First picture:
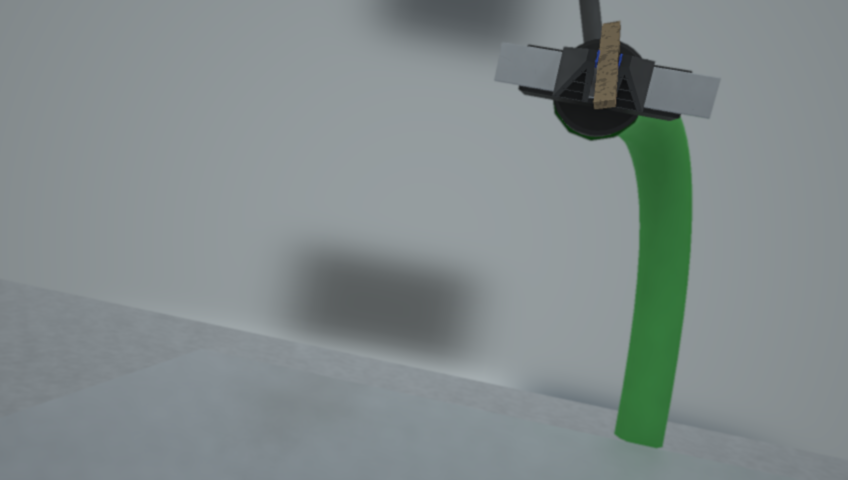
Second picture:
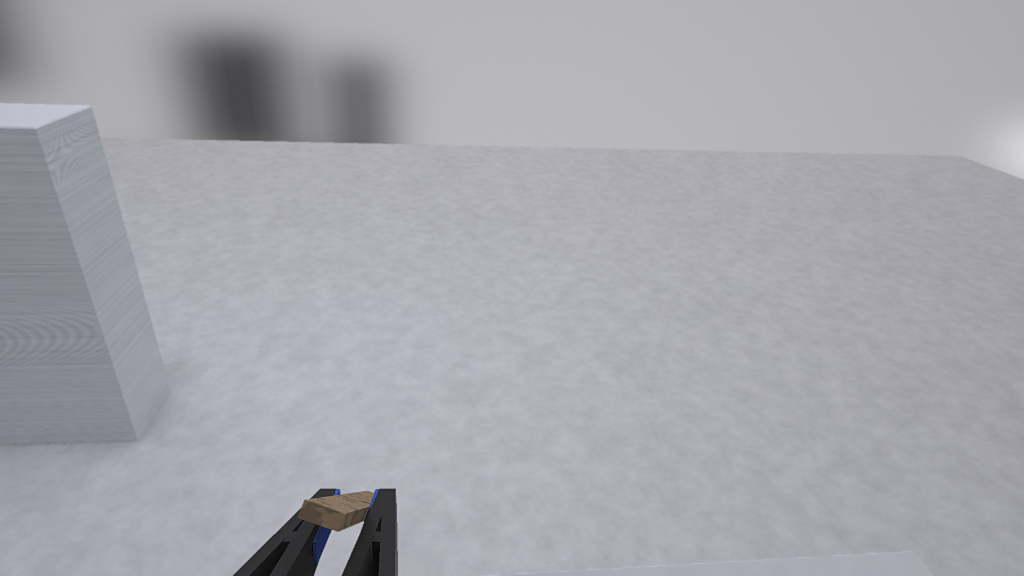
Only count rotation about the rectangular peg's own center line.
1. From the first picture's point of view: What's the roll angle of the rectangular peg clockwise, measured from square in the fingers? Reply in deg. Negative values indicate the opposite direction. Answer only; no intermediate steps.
-18

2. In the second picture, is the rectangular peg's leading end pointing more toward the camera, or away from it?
away

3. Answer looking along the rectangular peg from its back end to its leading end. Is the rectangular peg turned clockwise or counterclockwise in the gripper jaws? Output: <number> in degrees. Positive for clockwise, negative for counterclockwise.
18

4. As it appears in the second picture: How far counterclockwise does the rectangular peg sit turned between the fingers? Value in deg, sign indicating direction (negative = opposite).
-18

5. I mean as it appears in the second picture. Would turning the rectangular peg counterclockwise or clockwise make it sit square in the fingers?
counterclockwise
